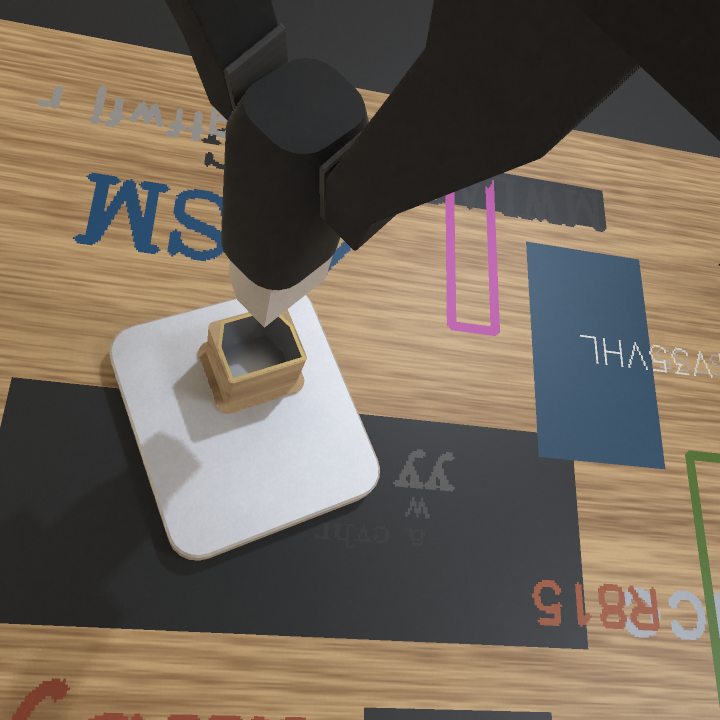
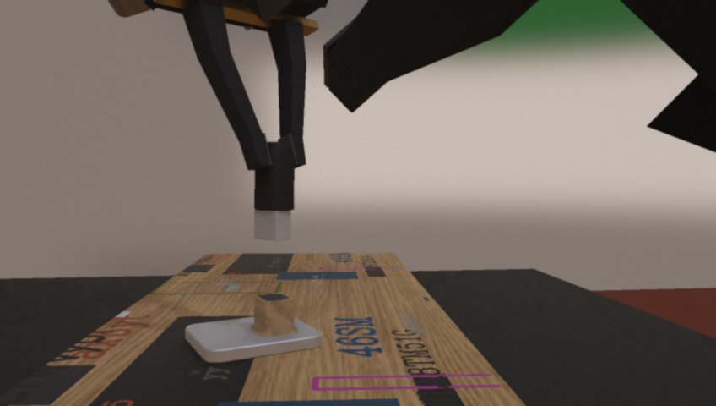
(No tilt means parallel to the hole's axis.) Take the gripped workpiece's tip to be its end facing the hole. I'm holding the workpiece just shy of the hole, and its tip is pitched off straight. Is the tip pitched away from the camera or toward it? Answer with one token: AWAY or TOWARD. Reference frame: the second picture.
TOWARD
